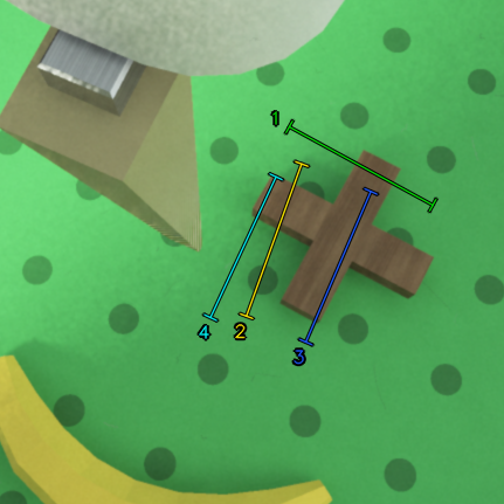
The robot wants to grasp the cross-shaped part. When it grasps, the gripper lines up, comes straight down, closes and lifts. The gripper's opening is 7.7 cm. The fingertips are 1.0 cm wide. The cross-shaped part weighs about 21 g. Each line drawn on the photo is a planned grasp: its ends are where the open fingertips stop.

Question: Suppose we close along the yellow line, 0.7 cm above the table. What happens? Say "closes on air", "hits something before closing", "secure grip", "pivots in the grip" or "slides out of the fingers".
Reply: secure grip
